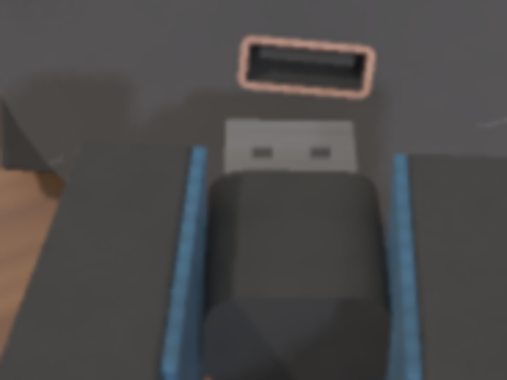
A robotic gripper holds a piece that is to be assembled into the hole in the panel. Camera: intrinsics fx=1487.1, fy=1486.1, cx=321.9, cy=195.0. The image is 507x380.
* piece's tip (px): (289, 139)
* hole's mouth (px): (306, 67)
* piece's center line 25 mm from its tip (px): (296, 308)
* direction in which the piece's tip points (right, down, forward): [-0.04, -0.58, 0.81]
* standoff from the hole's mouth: 13.8 mm
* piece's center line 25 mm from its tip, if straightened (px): (287, 307)
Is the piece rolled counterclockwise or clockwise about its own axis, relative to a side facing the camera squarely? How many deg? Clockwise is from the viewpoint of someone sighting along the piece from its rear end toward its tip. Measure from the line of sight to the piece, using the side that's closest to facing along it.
clockwise, 4 degrees
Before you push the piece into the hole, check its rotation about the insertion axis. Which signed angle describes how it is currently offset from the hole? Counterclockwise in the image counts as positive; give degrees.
+4°
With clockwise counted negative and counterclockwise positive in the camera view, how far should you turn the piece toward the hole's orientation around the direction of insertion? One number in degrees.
-4°
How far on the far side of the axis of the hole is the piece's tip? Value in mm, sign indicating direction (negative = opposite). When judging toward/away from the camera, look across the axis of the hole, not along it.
-0.2
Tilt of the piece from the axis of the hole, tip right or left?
left
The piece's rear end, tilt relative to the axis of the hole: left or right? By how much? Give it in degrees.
right, 2 degrees
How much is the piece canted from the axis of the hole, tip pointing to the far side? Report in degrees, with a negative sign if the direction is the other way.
0
